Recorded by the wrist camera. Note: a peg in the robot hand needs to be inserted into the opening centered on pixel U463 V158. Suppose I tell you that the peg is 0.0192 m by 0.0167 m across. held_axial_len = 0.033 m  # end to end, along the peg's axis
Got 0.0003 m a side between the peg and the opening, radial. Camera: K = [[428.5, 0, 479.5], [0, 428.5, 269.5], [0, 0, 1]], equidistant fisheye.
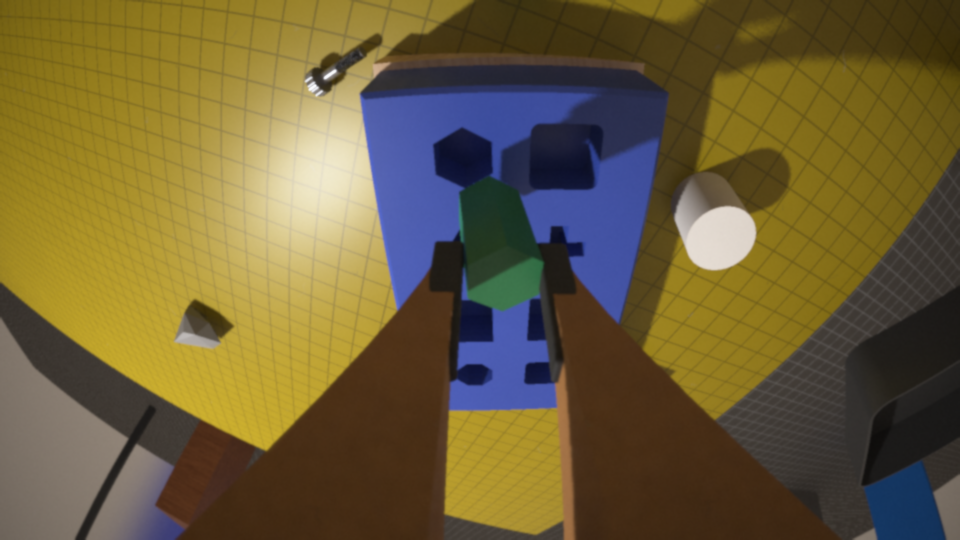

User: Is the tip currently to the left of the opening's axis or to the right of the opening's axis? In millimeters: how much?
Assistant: right, 7.4 mm

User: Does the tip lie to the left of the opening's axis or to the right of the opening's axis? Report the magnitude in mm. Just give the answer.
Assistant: right, 7.4 mm

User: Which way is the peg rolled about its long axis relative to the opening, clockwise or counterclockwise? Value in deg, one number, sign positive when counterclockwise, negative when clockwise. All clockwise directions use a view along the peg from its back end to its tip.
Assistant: -3

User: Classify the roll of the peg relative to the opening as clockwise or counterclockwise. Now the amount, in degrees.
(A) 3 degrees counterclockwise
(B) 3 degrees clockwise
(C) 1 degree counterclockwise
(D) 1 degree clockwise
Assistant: B

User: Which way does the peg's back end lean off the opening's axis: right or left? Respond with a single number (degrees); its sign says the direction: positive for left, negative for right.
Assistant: -5

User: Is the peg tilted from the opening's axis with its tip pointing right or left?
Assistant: left

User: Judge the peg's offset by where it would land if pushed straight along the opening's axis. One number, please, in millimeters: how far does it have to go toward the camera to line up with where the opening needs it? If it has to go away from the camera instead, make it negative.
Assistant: +9.8 mm

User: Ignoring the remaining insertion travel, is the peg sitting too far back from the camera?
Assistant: Yes.

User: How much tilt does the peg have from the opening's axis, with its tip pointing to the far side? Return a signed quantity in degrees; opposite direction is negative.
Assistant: 0
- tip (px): (488, 205)
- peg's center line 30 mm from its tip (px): (503, 272)
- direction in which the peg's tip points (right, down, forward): [-0.10, -0.63, 0.77]
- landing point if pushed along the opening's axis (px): (487, 188)
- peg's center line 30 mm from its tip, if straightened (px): (490, 272)
